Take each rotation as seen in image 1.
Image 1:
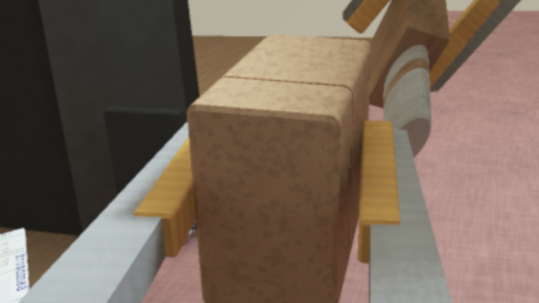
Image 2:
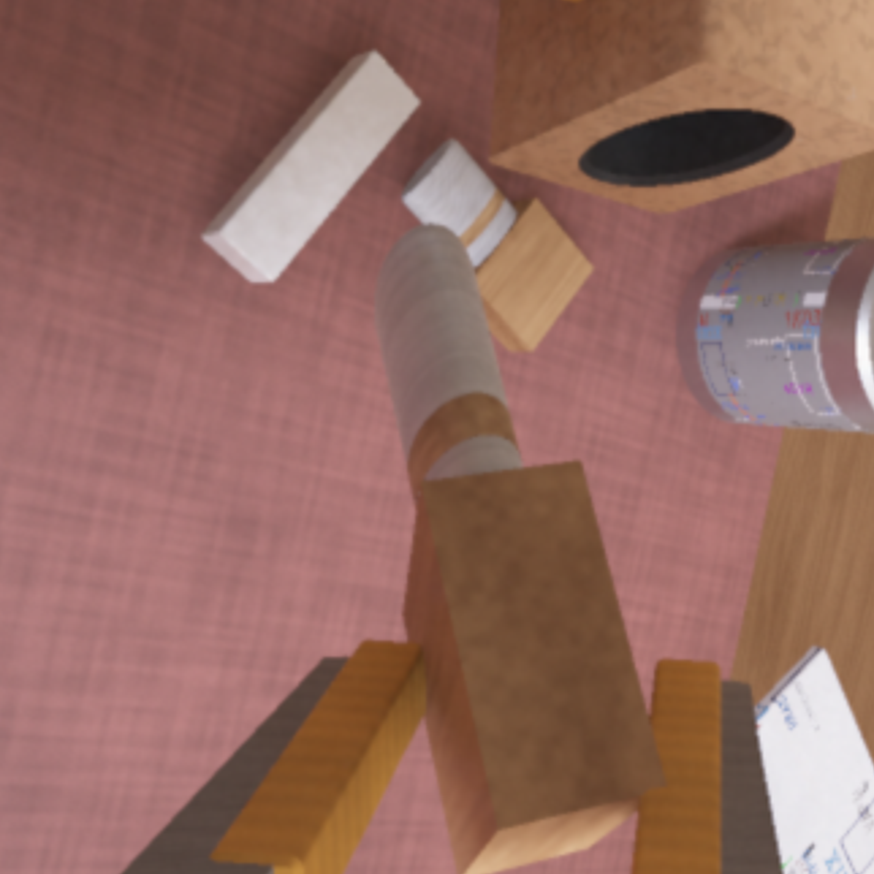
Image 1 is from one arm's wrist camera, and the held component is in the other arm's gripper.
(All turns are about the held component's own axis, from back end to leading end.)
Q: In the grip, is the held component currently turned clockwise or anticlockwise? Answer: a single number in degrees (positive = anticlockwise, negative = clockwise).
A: 14

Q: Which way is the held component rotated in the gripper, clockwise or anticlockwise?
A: Anticlockwise
